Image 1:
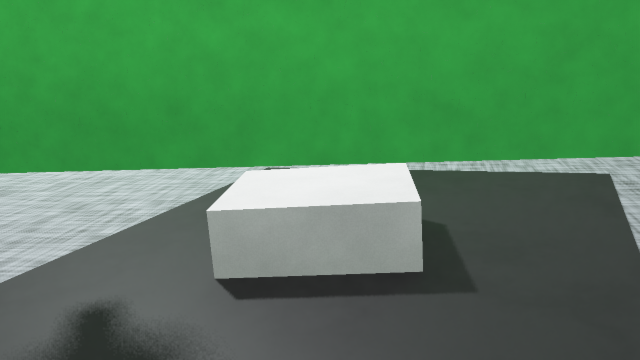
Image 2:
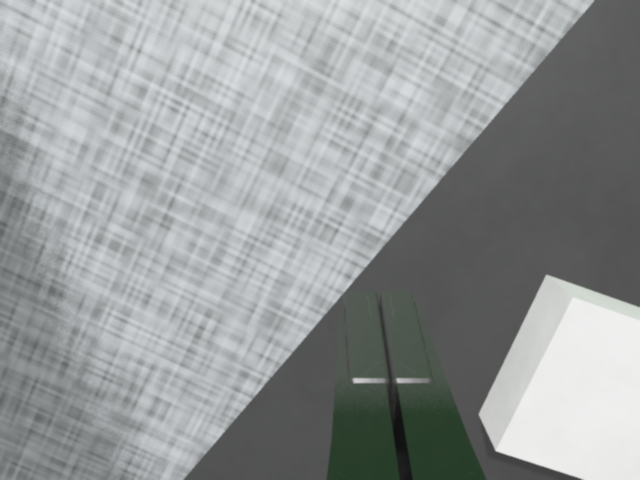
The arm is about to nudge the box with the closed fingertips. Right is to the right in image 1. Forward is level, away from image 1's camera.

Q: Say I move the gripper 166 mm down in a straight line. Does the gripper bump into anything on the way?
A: No.
